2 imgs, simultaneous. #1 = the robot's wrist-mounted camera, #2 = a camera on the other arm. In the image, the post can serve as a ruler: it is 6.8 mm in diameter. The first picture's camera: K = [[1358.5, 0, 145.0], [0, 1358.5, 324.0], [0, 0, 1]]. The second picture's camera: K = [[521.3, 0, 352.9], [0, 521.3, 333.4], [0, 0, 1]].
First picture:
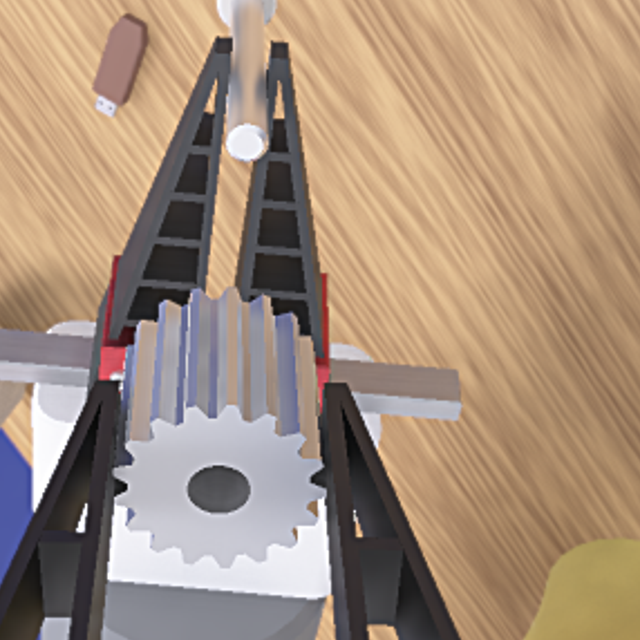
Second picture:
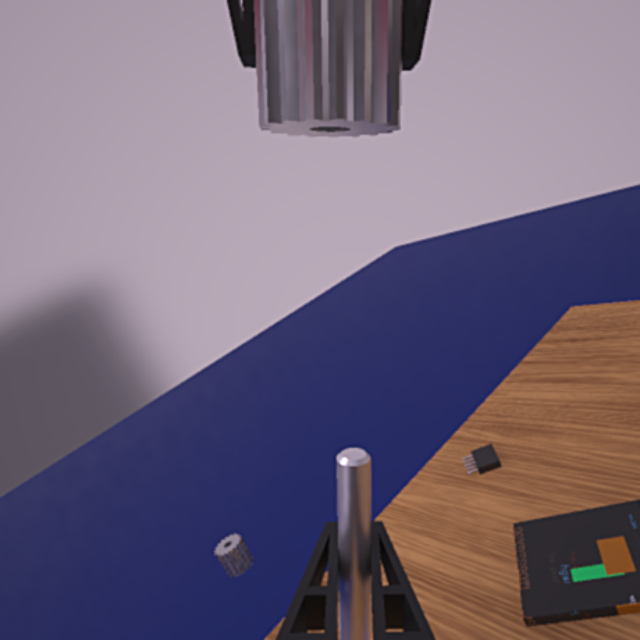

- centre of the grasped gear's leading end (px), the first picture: (220, 366)
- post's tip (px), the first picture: (247, 145)
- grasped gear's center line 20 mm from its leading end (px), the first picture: (219, 469)
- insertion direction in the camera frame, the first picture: [0.06, -0.56, 0.82]
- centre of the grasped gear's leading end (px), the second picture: (330, 129)
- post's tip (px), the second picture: (353, 453)
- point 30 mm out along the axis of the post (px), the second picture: (352, 308)
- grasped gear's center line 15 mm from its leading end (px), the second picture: (329, 31)
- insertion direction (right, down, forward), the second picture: [0.01, 0.97, 0.25]
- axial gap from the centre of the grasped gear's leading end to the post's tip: 61.4 mm
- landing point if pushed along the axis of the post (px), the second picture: (336, 455)
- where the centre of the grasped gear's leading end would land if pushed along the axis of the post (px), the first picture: (225, 146)

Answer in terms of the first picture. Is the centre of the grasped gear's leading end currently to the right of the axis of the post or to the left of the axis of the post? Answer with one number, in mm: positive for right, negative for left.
-3.5

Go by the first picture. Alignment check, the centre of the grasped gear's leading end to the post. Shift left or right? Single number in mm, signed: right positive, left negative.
3.5

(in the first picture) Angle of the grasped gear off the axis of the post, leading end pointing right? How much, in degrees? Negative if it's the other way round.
-0.5

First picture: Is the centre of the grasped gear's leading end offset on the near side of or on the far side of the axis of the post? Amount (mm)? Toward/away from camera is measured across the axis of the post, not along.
far side, 0.1 mm

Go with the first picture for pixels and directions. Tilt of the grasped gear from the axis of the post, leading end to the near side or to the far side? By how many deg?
0.0 deg

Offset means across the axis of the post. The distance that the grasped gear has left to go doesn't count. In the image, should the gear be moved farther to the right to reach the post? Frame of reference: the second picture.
Yes
